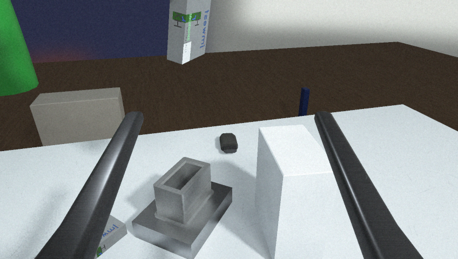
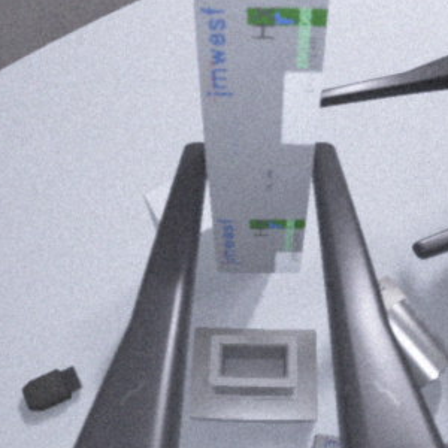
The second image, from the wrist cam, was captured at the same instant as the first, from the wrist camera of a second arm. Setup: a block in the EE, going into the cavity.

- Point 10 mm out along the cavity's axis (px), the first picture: [182, 162]
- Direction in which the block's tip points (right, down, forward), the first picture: [-0.16, 0.84, 0.52]
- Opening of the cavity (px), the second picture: [253, 360]
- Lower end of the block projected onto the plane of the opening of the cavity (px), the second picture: [258, 338]
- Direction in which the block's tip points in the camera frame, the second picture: [-0.01, 0.72, 0.69]
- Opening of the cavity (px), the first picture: [183, 174]
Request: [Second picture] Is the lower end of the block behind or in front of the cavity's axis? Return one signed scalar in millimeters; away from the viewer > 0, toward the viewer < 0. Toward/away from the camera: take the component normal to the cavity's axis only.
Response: +11.0
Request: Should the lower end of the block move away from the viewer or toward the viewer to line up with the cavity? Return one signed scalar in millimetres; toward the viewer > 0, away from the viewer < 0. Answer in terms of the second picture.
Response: +11.0
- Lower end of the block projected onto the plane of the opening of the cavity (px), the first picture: [194, 179]
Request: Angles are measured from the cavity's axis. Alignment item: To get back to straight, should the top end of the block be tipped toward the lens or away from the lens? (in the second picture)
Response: The top end should be tipped 10° toward the lens.
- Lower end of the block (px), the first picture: [186, 56]
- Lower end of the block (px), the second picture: [258, 260]
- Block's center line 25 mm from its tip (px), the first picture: [190, 11]
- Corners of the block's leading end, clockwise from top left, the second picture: [218, 247], [298, 248], [300, 273], [217, 272]
